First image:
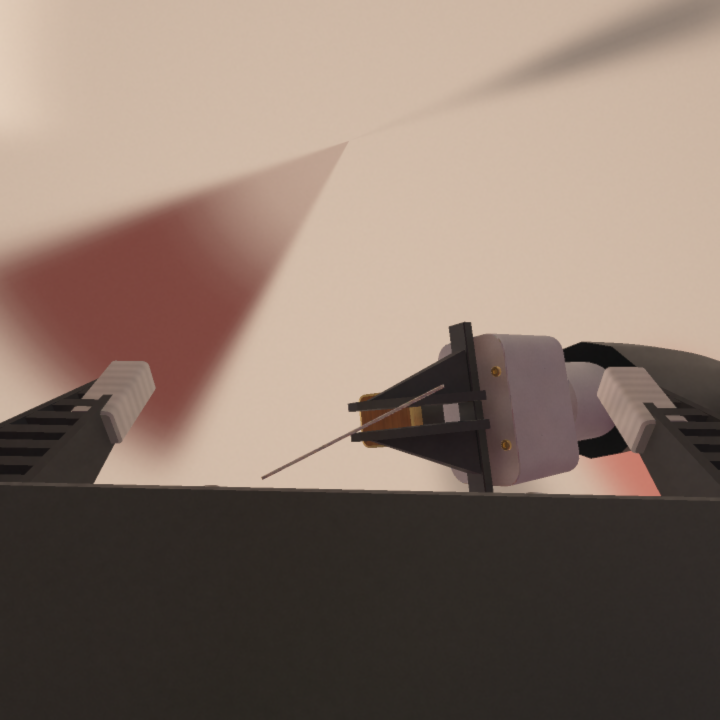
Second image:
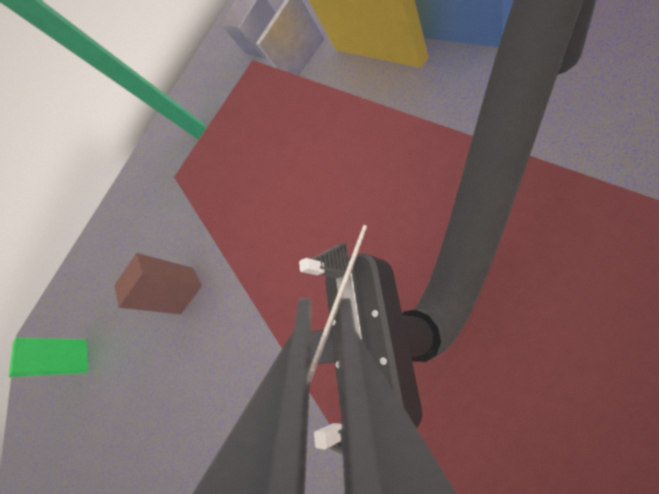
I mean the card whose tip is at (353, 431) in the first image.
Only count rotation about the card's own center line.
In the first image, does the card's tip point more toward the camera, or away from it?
Toward
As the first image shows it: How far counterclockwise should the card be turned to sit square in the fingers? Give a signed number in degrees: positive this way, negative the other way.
-21
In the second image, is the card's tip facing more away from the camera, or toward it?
Away
